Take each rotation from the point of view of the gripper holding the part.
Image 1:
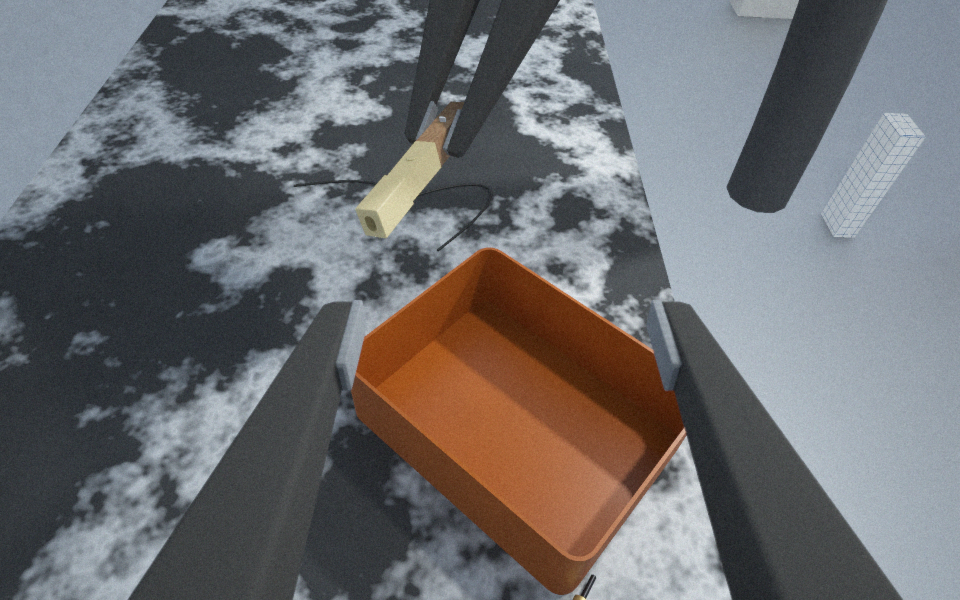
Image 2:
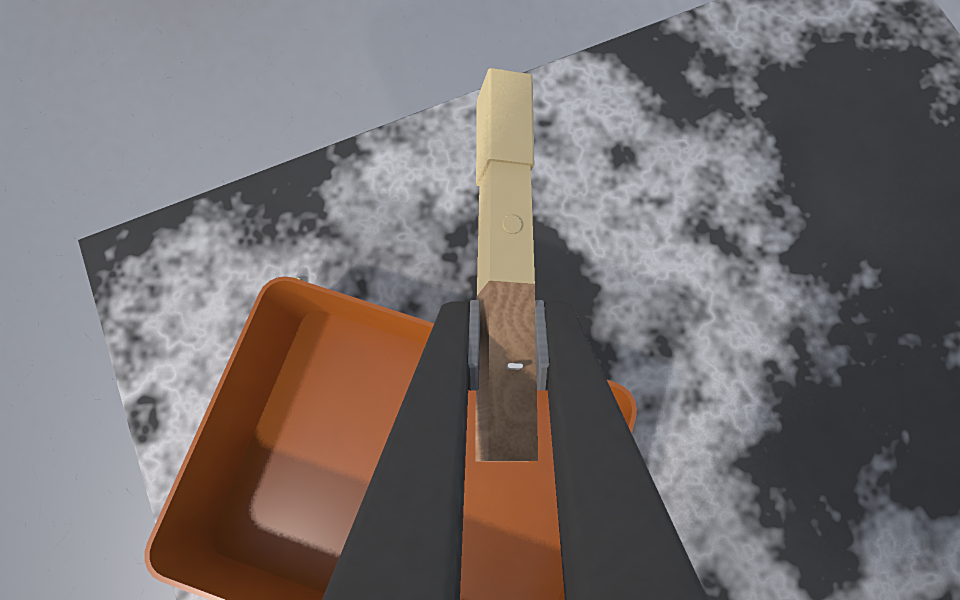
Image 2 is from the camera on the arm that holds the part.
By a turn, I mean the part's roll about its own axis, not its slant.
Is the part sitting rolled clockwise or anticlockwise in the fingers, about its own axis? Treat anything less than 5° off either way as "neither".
clockwise
